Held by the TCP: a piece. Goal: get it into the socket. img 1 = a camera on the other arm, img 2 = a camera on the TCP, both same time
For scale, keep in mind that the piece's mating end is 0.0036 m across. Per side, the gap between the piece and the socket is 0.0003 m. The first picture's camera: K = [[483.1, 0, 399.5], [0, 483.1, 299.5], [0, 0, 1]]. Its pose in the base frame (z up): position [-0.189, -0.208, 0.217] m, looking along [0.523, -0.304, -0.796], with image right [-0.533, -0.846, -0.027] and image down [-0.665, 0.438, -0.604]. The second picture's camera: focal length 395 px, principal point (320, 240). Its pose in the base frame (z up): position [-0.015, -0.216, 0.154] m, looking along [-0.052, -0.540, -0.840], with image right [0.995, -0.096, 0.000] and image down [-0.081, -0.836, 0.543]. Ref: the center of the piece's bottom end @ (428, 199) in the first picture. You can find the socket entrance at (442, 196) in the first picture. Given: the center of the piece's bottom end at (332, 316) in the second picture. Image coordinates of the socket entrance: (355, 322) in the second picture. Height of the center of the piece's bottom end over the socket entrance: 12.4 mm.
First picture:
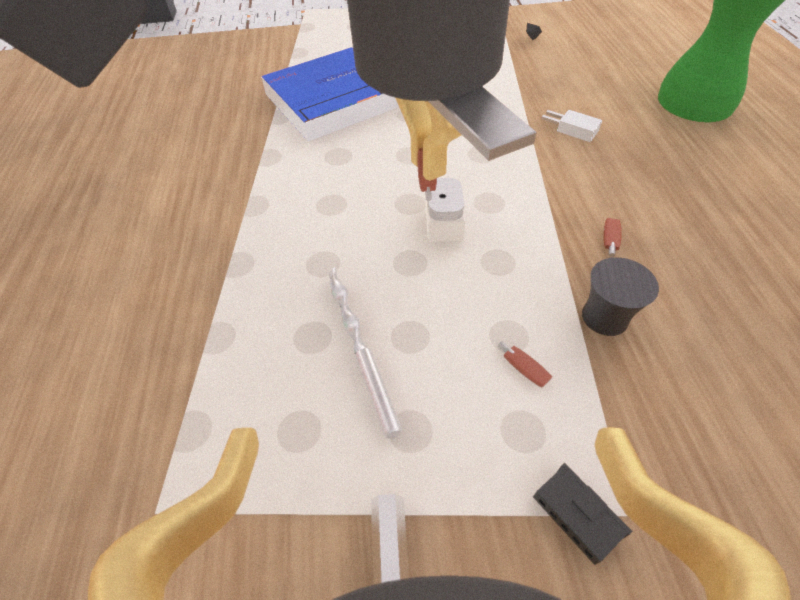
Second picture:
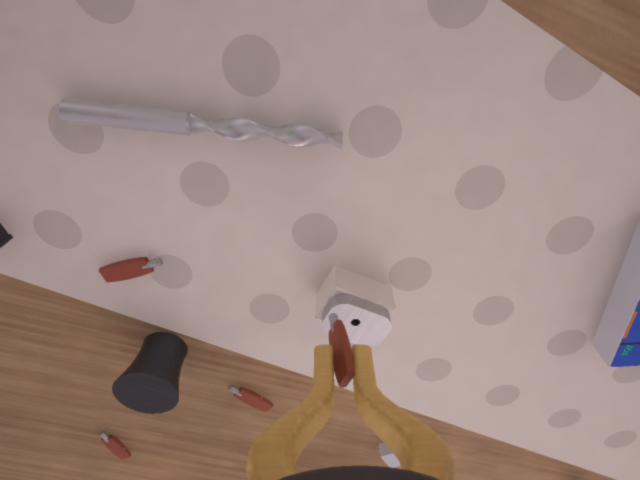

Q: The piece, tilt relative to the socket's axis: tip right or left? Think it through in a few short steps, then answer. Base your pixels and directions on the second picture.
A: Tip at (332, 316)
30 mm back along its center line: (346, 378)
If it were straight, that would be at (335, 379)
The difference has a component of 11.3 px right
At about 2.97 px/mm, that's 11.3 / 2.97 = 3.8 mm
Its back end leans asin(3.8 / 30) = 7° that way, so its tip points left
Answer: left
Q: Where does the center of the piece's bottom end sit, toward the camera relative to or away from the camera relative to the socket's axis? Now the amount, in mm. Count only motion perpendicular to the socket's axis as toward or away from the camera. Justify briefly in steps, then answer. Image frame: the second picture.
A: The second picture: tip at (332, 316), socket at (355, 322)
The first picture: tip at (428, 199), socket at (442, 196)
Let g be the gap along the axis, d the offset away from the second picture's camera, and s the offset to the right in the second picture
s ≈ -9.3 mm
In the second picture it looks -3.2 mm out along the axis: 0.71 g + 0.71 d + 0.03 s = -3.2
In the first picture it looks -7.6 mm across the axis (right is positive): 0.8 d - 0.6 s = -7.6
Solving: g = 12.4 mm, d = -16.5 mm
Answer: toward, 16.5 mm
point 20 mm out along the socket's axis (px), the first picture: (444, 168)
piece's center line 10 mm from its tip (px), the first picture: (428, 183)
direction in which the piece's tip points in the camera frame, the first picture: [0.08, 0.69, 0.72]
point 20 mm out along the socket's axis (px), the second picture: (359, 357)
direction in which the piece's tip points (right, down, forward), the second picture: [-0.13, -0.54, 0.83]
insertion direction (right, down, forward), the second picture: [0.00, -0.54, 0.84]
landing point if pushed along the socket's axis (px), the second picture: (332, 295)
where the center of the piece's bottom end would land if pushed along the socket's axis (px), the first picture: (428, 215)
